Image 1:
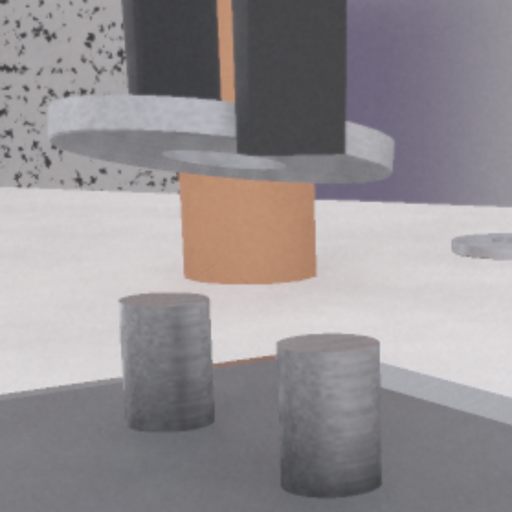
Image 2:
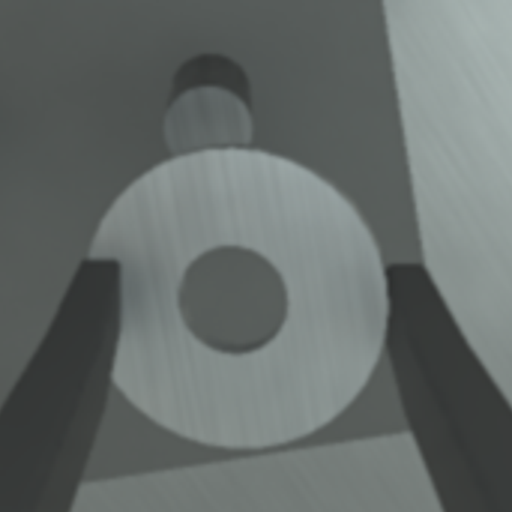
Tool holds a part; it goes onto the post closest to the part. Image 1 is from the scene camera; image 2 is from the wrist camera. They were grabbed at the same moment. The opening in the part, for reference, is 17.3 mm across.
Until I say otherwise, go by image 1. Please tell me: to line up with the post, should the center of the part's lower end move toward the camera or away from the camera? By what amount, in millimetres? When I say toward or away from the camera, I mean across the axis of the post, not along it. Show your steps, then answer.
Image 1: leading end at x=224, y=160, post at x=328, y=342
Image 2: leading end at x=236, y=290, post at x=208, y=129
Let g be the gap along the axis, d the offset away from image 1's camera, and s the offset to the right in image 1
s ≈ -14.2 mm
In image 1 it looks 26.1 mm out along the axis: 0.98 g + 0.19 d + 0.01 s = 26.1
In image 2 it looks 6.3 mm across the axis (right is positive): -0.95 d + 0.3 s = 6.3
Solving: g = 28.9 mm, d = -11.1 mm
=> away, 11.1 mm
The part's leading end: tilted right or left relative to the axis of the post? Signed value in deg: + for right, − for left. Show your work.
Leading end at x=224, y=160
10 mm back along its center line: x=228, y=89
If it were straight, that would be at x=221, y=88
The difference has a component of 6.9 px right
At about 7.29 px/mm, that's 6.9 / 7.29 = 0.9 mm
Its back end leans asin(0.9 / 10) = 5° that way, so its leading end points left
=> -5
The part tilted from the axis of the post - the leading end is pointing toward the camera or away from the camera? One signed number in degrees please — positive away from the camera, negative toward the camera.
-11
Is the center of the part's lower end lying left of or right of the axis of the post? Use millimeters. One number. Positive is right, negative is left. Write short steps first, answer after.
Leading end at x=224, y=160, post at x=328, y=342
Gap along the axis ≈ 28.8 mm
Pushed straight on, it lands at x=232, y=359
Its miss has a component of 96.0 px left
Scale that way ≈ 6.75 px/mm
Offset = 96.0 / 6.75 = 14.2 mm
=> -14.2
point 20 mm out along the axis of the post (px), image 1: x=325, y=213
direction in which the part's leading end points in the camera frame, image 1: [-0.07, 1.00, 0.04]
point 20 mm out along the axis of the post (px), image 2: x=205, y=168
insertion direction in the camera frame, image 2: [0.02, -0.24, 0.97]
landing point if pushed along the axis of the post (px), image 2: x=236, y=218
